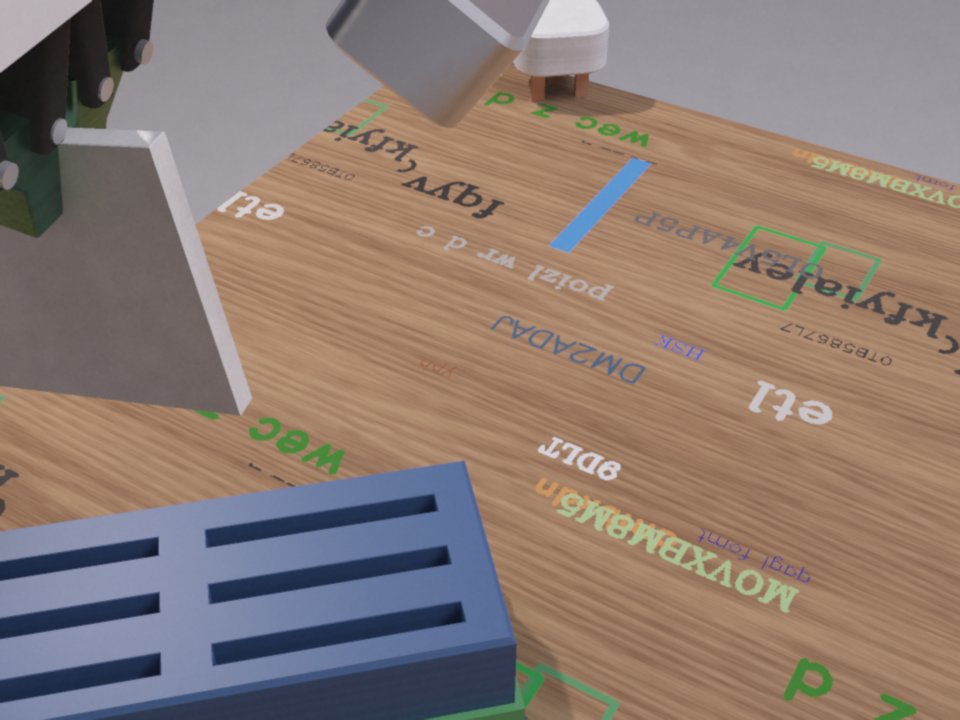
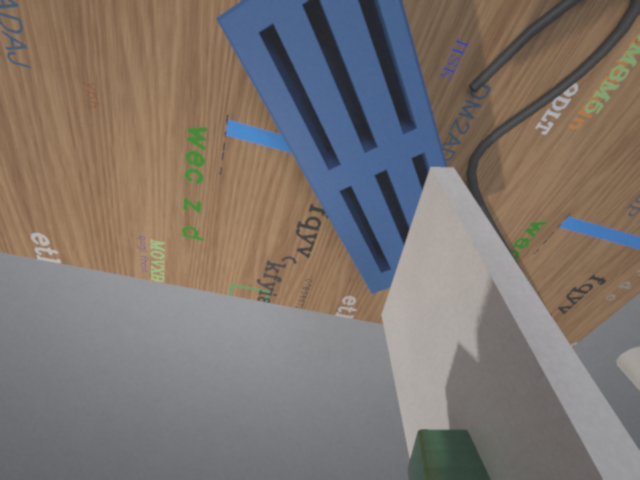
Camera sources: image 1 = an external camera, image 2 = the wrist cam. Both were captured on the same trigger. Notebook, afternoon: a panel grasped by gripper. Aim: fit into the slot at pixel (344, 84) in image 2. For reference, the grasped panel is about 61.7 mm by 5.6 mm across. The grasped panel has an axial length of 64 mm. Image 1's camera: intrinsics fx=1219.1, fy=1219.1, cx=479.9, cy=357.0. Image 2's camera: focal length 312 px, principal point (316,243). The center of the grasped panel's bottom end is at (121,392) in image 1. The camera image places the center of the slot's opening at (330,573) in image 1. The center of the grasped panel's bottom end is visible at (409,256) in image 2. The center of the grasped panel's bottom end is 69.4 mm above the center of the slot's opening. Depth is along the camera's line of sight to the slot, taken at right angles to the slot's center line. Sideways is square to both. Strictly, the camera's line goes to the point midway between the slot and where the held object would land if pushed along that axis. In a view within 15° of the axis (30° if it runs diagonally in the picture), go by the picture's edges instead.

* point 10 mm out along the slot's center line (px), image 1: (327,548)
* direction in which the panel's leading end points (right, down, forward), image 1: [0.13, 0.77, 0.63]
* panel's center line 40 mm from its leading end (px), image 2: (453,392)
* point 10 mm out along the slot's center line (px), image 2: (346,88)
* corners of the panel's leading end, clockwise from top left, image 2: (430,166), (453,167), (396,314), (381,314)
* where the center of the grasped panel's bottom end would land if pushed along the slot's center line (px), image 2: (373,168)
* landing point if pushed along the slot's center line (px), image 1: (173,592)
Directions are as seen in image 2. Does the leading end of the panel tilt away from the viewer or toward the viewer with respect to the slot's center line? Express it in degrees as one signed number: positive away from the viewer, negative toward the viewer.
-7
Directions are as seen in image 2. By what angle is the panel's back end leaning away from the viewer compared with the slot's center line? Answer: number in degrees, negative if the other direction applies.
7
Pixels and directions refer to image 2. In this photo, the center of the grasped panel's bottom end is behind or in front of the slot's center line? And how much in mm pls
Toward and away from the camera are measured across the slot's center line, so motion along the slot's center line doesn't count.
behind, 40.0 mm
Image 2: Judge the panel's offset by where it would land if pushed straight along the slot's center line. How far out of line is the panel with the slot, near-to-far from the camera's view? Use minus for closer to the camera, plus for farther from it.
+40.0 mm
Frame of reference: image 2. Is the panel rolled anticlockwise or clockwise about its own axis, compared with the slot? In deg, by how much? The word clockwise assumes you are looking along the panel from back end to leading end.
clockwise, 29 deg
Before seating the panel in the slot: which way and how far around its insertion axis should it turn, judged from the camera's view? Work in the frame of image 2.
counterclockwise 29°
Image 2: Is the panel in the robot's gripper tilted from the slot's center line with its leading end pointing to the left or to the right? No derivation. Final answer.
right
